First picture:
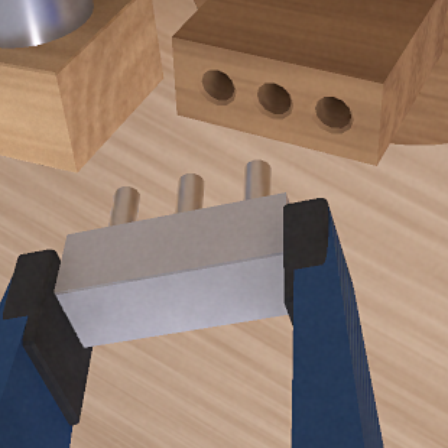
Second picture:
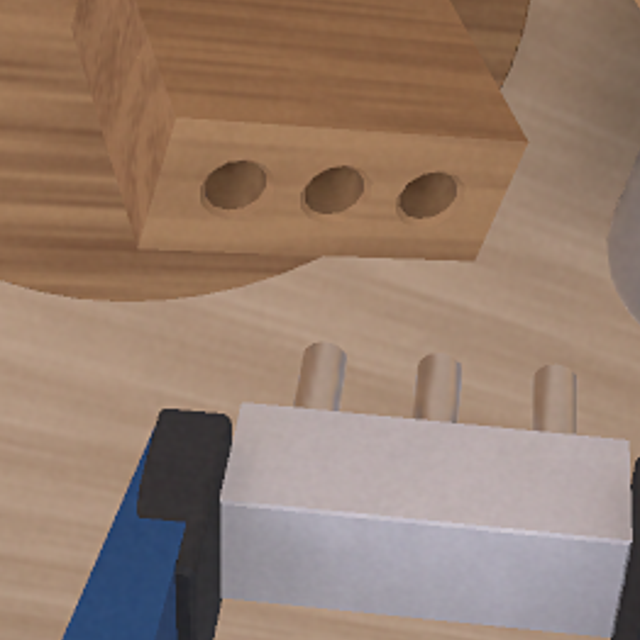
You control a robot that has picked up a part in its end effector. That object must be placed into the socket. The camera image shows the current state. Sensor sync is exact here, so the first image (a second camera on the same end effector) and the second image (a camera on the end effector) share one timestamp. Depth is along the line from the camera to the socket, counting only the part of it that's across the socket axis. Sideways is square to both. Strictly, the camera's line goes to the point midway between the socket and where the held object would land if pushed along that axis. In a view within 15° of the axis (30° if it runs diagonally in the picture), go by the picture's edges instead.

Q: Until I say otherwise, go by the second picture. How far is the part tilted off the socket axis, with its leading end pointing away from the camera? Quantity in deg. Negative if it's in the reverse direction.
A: 14

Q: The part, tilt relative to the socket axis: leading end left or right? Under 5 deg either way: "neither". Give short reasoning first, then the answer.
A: Leading end at (439, 370)
20 mm back along its center line: (426, 505)
If it were straight, that would be at (504, 517)
The difference has a component of 66.4 px left
At about 10.43 px/mm, that's 66.4 / 10.43 = 6.4 mm
Its back end leans asin(6.4 / 20) = 19° that way, so its leading end points right
=> Right

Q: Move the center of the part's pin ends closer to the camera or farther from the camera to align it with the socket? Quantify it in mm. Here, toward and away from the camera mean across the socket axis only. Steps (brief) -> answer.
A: The second picture: leading end at (439, 370), socket at (336, 194)
The first picture: leading end at (191, 183), socket at (272, 100)
Let g be the gap along the axis, d the offset away from the second picture's camera, and s the offset to the right in the second picture
s ≈ 2.7 mm
In the second picture it looks 21.0 mm out along the axis: 0.7 g + 0.72 d - 0.01 s = 21.0
In the first picture it looks 20.1 mm out along the axis: 0.66 g - 0.32 d + 0.68 s = 20.1
Solving: g = 28.4 mm, d = 1.6 mm
=> Closer, 1.6 mm

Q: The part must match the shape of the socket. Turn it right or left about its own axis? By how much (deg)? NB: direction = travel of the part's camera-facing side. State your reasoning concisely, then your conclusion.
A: Across its leading end, its midline runs from (304, 357) to (575, 383)
Matched to the socket, that would run from (309, 331) to (567, 408)
So it's rolled about 15° left
=> Right, 15 deg
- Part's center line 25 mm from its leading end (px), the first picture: (181, 286)
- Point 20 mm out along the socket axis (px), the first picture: (228, 159)
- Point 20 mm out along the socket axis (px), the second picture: (387, 315)
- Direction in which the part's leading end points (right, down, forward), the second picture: [0.09, -0.61, 0.79]
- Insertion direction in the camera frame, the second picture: [-0.29, -0.68, 0.67]
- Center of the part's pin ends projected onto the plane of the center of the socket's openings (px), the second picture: (361, 194)
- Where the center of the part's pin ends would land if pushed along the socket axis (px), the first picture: (257, 98)
